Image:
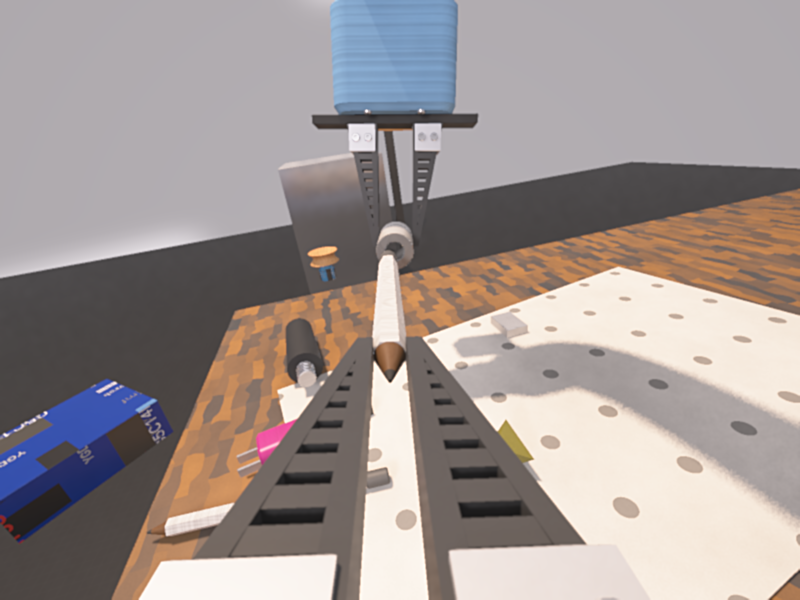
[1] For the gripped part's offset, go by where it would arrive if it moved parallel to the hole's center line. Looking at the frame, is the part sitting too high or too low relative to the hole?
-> Too low

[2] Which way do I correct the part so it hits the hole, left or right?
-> right

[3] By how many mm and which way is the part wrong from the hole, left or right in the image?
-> 4 mm left

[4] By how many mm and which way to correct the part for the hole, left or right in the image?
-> 4 mm right

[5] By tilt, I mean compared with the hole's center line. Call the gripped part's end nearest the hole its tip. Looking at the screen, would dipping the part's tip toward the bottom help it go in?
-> No

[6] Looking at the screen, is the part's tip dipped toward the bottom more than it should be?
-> Yes

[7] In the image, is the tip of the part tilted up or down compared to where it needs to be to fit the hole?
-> down

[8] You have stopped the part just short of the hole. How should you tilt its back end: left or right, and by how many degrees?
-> Left, 3°
